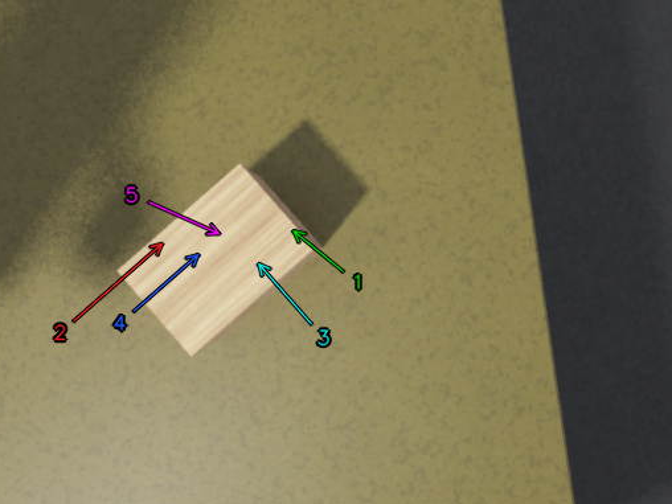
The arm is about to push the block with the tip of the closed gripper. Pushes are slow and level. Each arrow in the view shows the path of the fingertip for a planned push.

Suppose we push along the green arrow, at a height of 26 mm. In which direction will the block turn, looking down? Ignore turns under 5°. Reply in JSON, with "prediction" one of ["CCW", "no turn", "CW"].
{"prediction": "CCW"}
